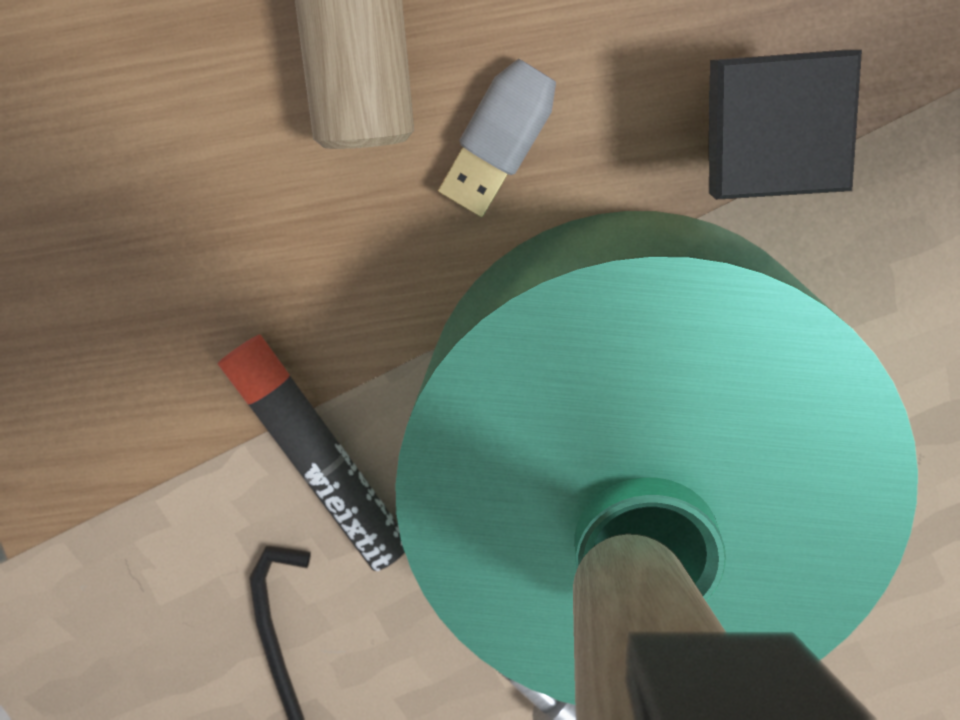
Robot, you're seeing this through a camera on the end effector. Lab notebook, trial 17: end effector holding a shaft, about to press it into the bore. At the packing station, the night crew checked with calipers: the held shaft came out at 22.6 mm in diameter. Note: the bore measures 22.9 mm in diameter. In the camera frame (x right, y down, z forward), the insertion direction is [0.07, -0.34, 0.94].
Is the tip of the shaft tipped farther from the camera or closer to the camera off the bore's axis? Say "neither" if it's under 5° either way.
Farther
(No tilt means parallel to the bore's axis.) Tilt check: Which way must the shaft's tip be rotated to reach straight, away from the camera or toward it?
The tip must be rotated 22° toward the camera.
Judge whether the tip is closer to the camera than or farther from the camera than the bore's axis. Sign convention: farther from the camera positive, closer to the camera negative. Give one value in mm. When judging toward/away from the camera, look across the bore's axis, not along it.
3
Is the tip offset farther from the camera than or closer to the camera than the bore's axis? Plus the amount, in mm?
Farther, 3 mm
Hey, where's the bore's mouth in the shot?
(650, 561)
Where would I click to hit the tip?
(630, 590)
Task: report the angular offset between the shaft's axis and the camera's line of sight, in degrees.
13°
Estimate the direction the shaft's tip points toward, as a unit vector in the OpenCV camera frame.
[0.10, 0.04, 0.99]
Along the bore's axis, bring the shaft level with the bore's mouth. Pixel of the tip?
(628, 577)
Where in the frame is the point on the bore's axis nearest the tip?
(653, 574)
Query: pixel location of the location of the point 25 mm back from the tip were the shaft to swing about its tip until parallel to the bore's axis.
(643, 676)
